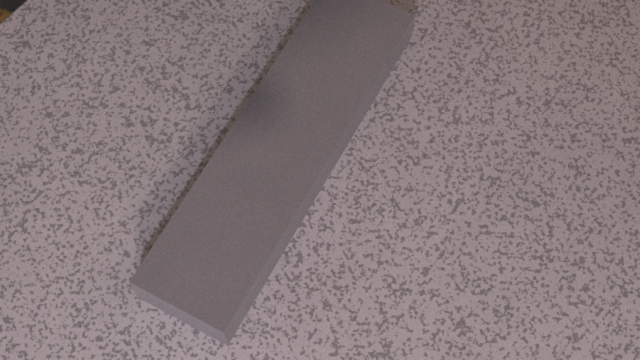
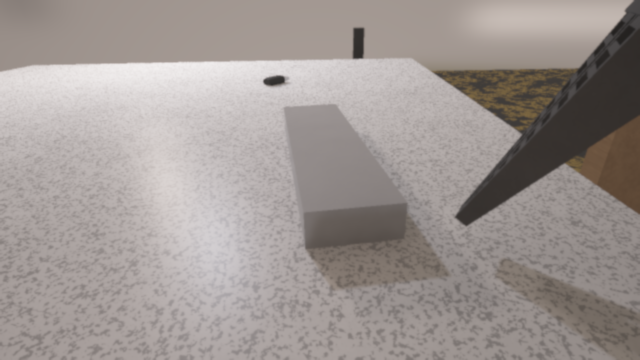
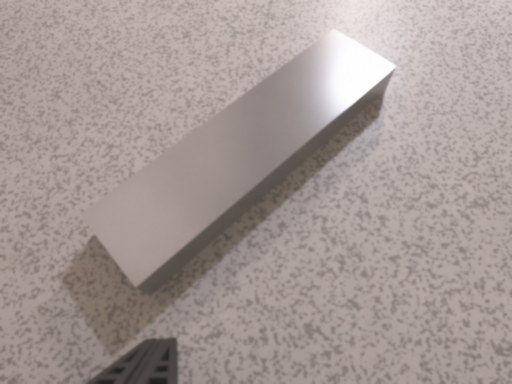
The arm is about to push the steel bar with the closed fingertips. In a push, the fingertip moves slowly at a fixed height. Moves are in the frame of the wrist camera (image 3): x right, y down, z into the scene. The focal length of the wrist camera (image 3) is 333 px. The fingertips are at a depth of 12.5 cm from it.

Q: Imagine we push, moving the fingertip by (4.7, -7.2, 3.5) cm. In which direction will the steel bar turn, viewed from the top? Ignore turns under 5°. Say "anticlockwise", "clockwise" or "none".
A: none

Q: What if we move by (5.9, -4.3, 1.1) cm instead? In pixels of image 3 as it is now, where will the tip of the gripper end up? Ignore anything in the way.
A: (314, 228)
